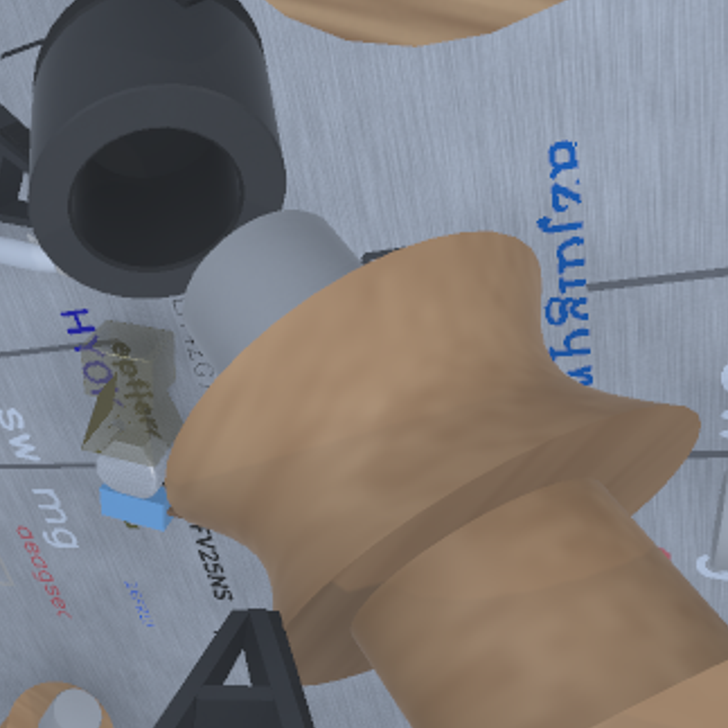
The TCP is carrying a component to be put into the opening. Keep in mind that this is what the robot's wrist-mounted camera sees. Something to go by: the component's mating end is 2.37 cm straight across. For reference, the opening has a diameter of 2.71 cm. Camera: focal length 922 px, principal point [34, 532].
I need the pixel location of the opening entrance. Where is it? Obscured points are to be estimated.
[155, 205]

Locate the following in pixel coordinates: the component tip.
[254, 277]

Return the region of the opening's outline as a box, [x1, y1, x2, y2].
[72, 131, 239, 269]

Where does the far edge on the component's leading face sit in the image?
[253, 328]

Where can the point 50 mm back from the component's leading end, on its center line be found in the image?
[466, 558]

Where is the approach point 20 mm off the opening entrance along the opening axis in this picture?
[160, 292]

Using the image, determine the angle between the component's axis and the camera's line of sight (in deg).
55°

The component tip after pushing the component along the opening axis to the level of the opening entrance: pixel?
[239, 171]

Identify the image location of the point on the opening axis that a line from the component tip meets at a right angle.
[161, 309]

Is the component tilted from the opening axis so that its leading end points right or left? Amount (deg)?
left, 23°

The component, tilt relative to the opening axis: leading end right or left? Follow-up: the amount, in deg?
left, 23°

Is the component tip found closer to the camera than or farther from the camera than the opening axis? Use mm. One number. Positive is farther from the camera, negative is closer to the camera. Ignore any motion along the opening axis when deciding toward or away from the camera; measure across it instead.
-3.6

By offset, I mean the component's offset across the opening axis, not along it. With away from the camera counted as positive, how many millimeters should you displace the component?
3.6 mm

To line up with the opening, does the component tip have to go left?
yes

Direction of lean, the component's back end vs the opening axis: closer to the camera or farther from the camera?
farther

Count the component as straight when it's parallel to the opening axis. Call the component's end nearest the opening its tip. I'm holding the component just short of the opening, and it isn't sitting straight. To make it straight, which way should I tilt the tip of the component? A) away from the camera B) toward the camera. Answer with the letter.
A
